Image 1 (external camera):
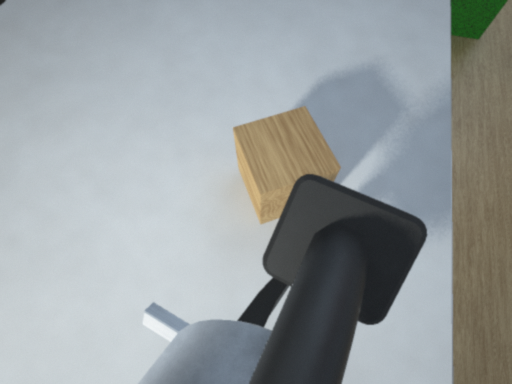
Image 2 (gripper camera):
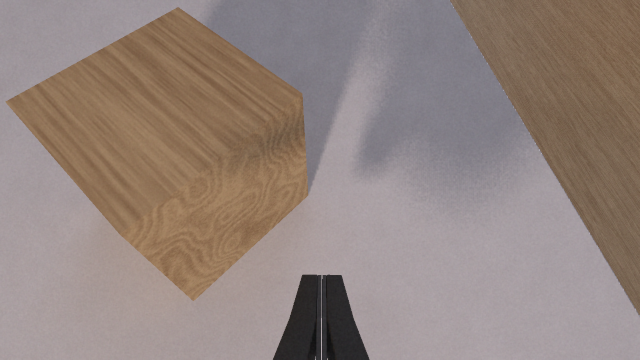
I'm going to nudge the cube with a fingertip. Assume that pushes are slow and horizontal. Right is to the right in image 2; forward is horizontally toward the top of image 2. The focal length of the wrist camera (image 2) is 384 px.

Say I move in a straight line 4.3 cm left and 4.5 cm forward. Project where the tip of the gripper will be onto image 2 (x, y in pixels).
[193, 157]

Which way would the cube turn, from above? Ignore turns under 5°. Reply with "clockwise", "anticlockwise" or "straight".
straight
